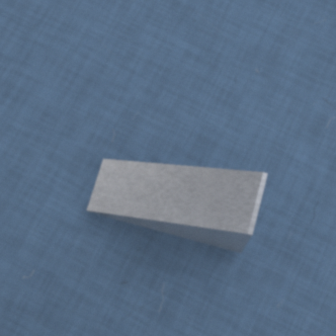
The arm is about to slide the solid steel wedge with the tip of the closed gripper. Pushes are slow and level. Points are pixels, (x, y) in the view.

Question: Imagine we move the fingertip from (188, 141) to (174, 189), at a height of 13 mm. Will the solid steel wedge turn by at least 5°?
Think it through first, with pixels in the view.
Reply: In the view, it goes mostly down.
The center of mass is at (194, 204).
The push's line passes left of the center of mass.
Pushing down, left of the center of mass, turns it counterclockwise.
Answer: Yes.
